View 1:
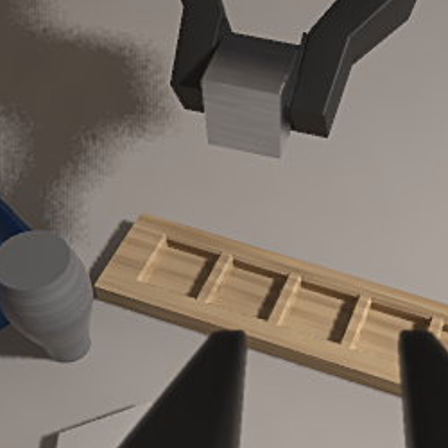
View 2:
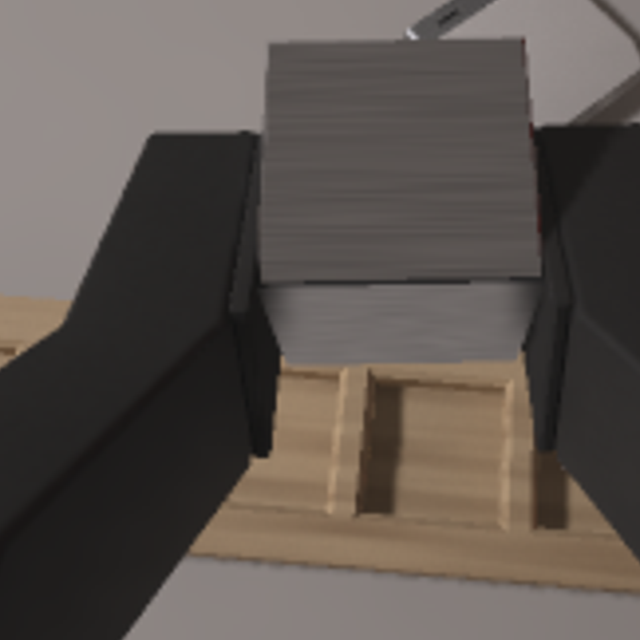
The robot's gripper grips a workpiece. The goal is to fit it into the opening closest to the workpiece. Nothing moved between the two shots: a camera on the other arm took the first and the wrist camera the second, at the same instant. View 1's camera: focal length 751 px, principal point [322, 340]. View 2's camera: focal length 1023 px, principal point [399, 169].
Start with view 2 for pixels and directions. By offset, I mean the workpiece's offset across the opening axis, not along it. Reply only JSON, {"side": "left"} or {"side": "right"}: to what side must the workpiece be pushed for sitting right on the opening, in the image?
{"side": "right"}
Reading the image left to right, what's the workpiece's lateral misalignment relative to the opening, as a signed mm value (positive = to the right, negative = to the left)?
-5.9 mm
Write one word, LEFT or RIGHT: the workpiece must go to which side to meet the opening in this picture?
RIGHT
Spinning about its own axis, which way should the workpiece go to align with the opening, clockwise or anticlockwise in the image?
It should go clockwise.
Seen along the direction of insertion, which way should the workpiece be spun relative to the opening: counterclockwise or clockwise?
It should be spun clockwise.
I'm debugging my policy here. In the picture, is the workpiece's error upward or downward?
Upward
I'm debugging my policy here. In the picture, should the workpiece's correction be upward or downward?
Downward
